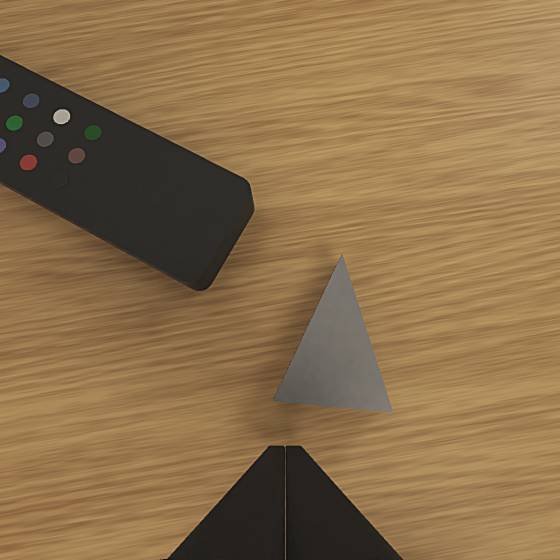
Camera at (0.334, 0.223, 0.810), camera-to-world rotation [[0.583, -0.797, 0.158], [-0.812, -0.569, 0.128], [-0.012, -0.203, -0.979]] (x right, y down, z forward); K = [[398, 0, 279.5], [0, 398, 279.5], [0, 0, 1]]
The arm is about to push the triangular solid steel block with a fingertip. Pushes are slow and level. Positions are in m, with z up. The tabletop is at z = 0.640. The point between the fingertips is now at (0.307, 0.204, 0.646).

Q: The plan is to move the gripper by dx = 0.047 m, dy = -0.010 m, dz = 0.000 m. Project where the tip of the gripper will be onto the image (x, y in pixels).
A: (373, 364)

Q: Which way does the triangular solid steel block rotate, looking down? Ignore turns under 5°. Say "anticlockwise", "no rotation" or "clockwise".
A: anticlockwise

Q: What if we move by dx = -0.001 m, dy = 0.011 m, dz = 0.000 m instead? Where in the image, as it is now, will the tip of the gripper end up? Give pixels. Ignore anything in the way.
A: (260, 433)
